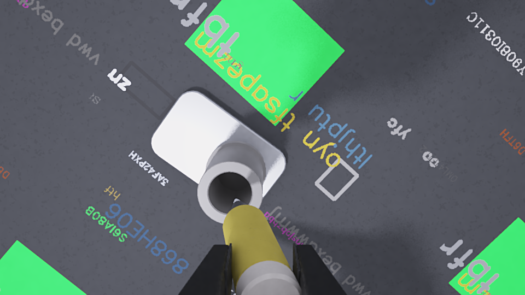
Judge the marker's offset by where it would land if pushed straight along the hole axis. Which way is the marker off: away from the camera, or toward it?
toward
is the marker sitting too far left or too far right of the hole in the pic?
too far right
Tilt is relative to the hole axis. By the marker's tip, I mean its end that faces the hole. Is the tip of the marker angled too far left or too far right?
Too far left
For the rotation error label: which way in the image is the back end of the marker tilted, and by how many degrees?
Right, 9°
